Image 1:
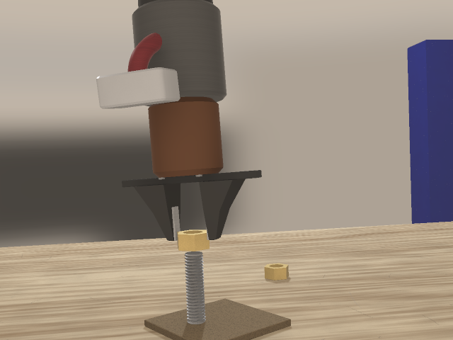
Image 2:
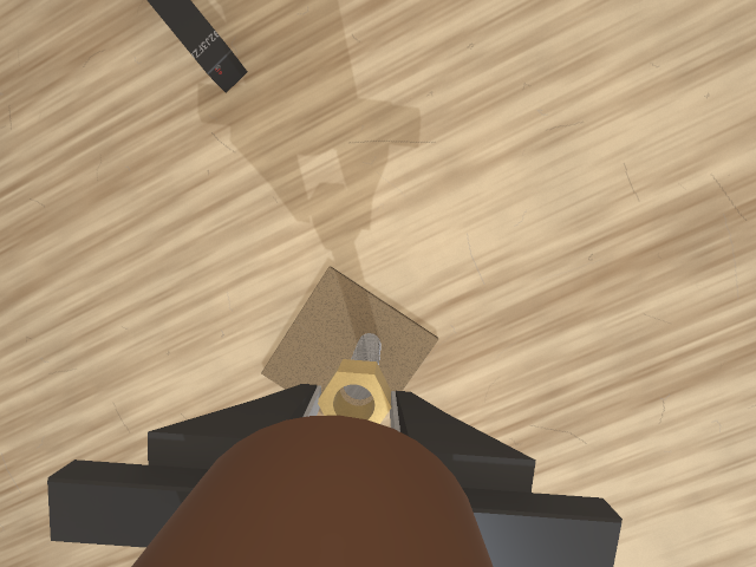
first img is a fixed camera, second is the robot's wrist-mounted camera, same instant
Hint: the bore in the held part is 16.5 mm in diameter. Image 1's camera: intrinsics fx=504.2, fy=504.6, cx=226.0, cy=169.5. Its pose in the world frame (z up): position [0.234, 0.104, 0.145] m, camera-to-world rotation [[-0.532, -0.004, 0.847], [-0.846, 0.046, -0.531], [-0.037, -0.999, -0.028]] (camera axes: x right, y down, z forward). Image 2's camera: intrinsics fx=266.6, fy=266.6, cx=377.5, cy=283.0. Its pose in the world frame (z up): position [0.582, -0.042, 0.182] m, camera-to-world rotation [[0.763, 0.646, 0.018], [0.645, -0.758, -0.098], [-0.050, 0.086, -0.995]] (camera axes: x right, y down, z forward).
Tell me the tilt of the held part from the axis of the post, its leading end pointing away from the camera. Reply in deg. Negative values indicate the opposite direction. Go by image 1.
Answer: 0.0
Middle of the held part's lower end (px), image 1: (193, 248)
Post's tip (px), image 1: (193, 253)
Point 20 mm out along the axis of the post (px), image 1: (192, 229)
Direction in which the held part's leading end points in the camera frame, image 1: [0.04, 1.00, 0.03]
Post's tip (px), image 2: (359, 384)
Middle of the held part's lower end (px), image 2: (358, 388)
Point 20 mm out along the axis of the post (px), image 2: (353, 408)
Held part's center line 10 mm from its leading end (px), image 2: (355, 399)
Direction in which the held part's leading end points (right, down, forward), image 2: [0.05, -0.09, 1.00]
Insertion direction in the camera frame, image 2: [0.05, -0.09, 1.00]
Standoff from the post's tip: 4 mm
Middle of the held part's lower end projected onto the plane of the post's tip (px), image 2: (359, 383)
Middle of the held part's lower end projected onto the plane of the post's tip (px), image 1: (193, 253)
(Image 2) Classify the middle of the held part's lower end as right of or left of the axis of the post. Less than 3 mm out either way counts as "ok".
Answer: ok
